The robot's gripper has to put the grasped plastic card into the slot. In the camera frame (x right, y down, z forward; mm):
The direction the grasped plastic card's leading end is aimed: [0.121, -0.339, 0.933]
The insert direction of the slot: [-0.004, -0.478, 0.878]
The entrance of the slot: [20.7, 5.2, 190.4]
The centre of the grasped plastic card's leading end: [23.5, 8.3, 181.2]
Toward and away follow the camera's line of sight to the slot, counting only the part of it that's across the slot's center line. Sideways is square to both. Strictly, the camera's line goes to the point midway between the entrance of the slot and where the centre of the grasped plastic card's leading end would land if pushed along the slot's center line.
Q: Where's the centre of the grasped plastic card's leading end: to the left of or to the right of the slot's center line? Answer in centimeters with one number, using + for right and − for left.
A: 0.31
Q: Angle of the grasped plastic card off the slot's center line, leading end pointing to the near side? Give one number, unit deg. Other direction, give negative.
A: -10.1
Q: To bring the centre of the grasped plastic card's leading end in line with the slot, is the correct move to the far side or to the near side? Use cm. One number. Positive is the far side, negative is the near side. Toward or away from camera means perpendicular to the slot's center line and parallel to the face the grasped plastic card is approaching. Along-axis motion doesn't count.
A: 0.09
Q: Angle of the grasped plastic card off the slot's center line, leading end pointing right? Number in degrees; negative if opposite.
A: 5.0
